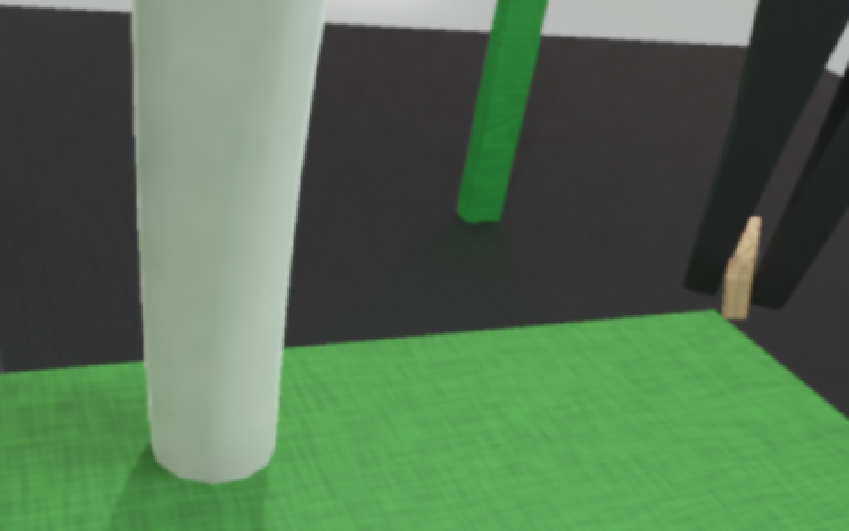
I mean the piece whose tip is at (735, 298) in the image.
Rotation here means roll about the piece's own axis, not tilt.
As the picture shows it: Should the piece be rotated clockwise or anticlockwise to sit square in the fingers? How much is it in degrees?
17° clockwise
